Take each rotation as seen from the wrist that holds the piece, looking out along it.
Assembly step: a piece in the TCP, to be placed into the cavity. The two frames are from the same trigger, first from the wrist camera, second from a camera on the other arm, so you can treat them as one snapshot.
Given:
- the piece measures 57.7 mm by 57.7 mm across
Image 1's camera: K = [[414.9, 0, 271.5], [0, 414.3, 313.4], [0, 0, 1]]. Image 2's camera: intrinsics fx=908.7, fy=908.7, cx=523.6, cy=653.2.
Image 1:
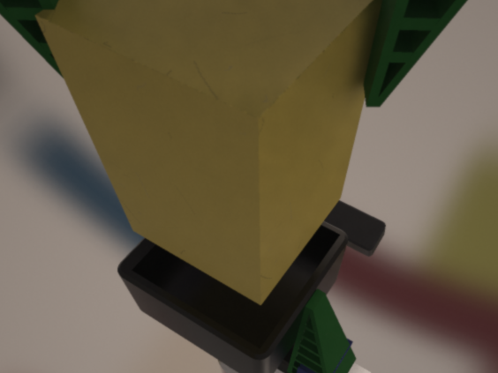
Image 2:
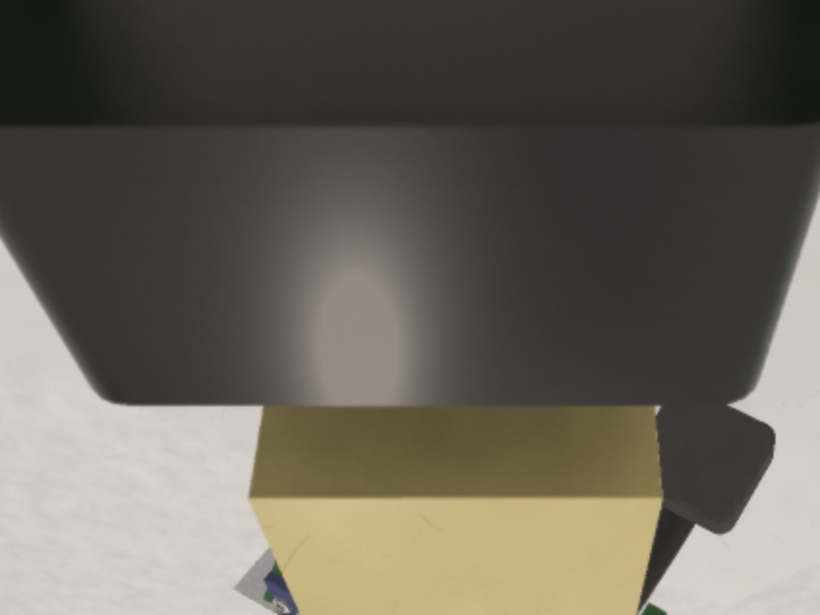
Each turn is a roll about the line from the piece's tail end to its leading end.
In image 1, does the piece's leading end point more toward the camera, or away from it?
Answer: away
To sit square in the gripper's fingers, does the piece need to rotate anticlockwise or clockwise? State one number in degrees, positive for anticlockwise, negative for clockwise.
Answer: 32
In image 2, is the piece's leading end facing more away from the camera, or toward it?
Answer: toward
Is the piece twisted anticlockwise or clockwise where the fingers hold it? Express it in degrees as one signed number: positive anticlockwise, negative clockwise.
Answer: -32
